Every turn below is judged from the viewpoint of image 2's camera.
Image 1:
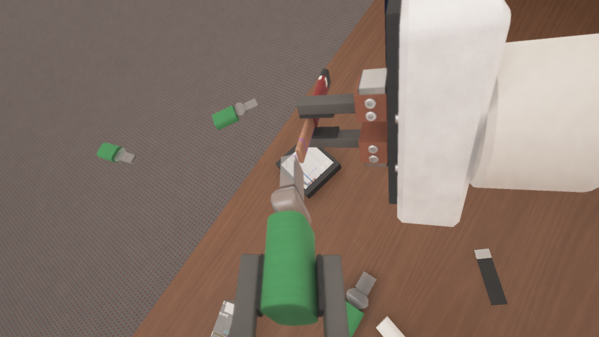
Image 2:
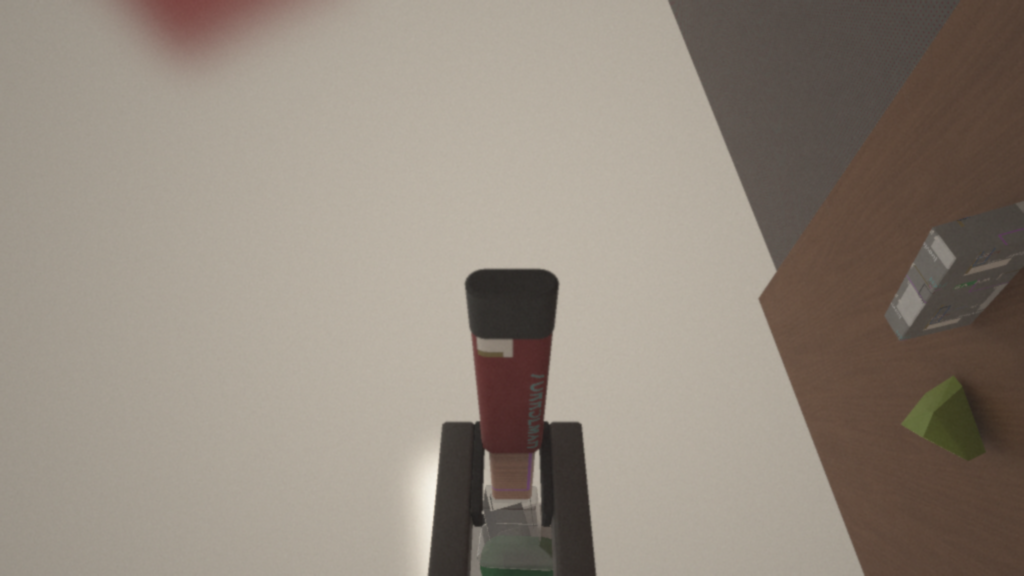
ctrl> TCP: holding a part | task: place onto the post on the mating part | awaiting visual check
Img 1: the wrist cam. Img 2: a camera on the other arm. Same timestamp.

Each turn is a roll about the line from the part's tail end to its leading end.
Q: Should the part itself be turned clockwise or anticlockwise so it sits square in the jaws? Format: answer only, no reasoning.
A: anticlockwise
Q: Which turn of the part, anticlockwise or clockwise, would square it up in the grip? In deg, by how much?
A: anticlockwise, 19.1°
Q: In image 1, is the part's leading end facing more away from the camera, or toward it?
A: away
